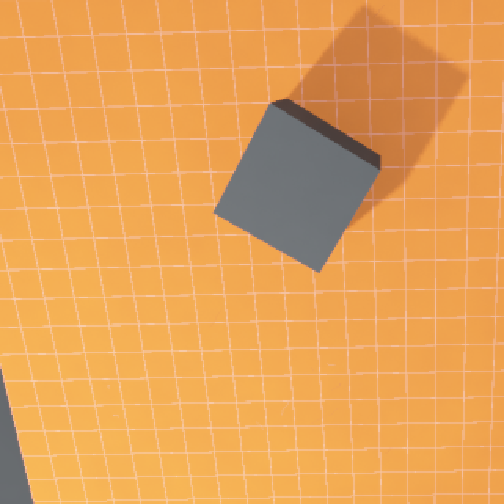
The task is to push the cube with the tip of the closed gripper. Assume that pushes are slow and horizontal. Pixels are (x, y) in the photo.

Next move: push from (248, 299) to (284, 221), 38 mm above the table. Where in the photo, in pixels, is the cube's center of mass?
(302, 182)

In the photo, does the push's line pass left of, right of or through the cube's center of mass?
Through it

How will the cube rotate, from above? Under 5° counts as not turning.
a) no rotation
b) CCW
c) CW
a
